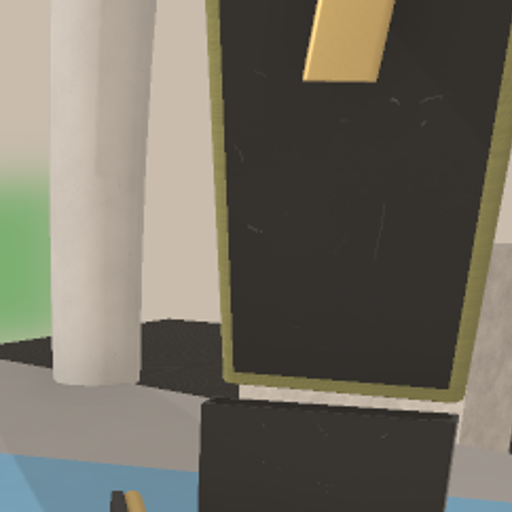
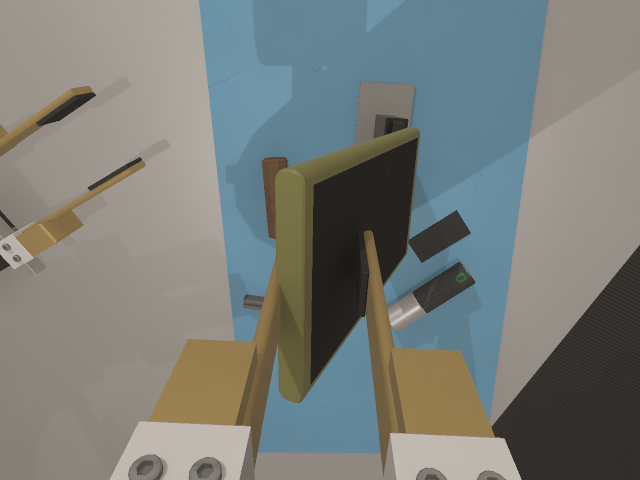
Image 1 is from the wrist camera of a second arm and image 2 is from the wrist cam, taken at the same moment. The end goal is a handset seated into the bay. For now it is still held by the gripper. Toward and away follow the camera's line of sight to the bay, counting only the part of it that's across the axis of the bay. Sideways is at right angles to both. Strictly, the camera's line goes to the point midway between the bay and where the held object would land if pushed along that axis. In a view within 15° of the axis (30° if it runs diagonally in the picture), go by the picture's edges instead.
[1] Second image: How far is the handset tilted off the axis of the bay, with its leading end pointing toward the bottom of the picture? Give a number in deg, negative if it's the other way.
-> -1
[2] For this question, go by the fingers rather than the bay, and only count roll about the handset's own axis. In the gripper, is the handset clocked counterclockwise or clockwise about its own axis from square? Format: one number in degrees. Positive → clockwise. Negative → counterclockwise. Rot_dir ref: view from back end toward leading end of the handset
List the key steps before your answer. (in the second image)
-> Across its leading end, its midline runs from (399, 194) to (412, 196)
Square in the fingers, that would run from (399, 194) to (412, 196)
So it's rolled about 0°
Final answer: 0
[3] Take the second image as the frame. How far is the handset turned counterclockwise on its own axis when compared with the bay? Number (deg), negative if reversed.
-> +2
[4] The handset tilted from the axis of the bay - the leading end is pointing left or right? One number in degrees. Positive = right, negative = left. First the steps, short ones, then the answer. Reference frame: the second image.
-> Leading end at (405, 195)
50 mm back along its center line: (376, 221)
If it were straight, that would be at (426, 221)
The difference has a component of 48.2 px left
At about 2.41 px/mm, that's 48.2 / 2.41 = 20.0 mm
Its back end leans asin(20.0 / 50) = 24° that way, so its leading end points right
Final answer: +24
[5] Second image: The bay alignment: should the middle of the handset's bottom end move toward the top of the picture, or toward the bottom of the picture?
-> Up
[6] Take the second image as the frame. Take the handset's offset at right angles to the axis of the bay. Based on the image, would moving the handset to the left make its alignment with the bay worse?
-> No
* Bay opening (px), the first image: (322, 408)
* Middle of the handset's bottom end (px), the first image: (336, 386)
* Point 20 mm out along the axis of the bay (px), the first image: (327, 342)
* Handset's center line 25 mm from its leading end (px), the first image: (340, 315)
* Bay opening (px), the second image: (389, 188)
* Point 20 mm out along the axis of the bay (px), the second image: (394, 196)
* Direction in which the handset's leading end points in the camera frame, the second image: [0.43, -0.32, 0.85]
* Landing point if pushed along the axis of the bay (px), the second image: (404, 193)
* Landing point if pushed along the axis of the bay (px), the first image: (334, 402)
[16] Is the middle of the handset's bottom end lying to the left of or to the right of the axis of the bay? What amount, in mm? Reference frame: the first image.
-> 3.5 mm right
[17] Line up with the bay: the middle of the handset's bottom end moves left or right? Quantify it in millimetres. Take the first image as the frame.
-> 3.5 mm left
